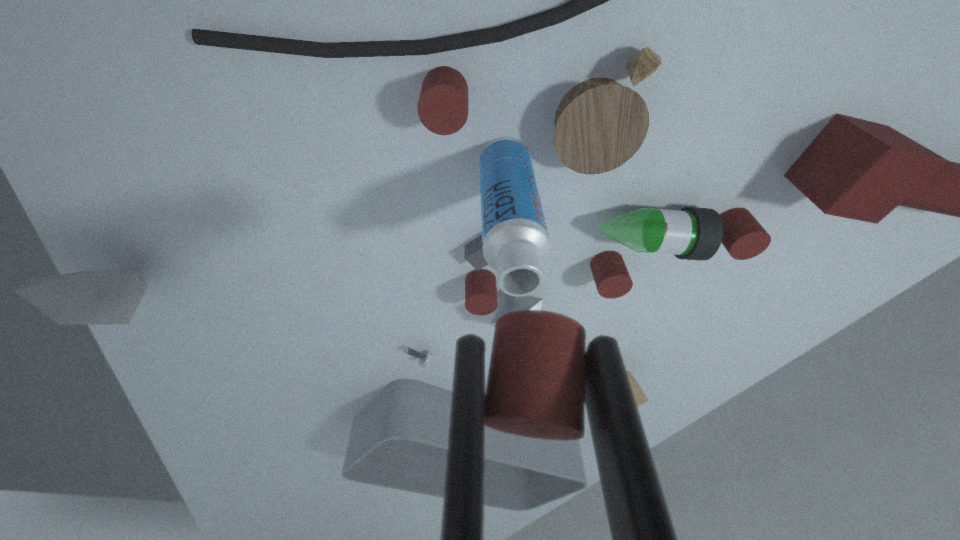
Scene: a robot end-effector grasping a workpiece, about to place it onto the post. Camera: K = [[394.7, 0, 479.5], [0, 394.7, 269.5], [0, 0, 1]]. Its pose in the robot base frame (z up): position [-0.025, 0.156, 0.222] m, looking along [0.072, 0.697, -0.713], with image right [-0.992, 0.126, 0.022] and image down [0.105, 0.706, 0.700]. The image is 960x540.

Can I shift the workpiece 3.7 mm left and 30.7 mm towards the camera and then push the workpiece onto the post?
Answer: Not yet. That move goes the wrong way. Swing the workpiece's back end 12 degrees right and 13 degrees towards the camera, pivoting on its leading end. Move the workpiece 3.7 mm left and 30.7 mm away from the camera. Then guide it straight on.

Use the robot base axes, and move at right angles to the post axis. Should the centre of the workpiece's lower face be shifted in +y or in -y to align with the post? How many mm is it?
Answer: +y, 30.8 mm

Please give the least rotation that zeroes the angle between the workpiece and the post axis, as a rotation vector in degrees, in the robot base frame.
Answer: [13, -12, 0]

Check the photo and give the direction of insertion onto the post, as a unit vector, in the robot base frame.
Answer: [0.00, 0.00, -1.00]

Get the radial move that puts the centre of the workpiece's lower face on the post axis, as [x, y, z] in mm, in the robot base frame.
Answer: [2.1, 30.8, 0.0]
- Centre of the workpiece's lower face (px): (539, 329)
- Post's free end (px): (520, 282)
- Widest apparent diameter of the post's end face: 45 px
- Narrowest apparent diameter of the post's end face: 31 px
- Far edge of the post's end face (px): (523, 296)
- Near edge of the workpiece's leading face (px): (535, 309)
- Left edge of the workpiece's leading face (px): (495, 326)
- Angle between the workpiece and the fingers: 19 degrees
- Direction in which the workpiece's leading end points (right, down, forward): [0.15, -0.85, 0.51]

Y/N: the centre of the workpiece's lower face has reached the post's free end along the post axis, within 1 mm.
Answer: No
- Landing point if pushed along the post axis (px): (522, 220)
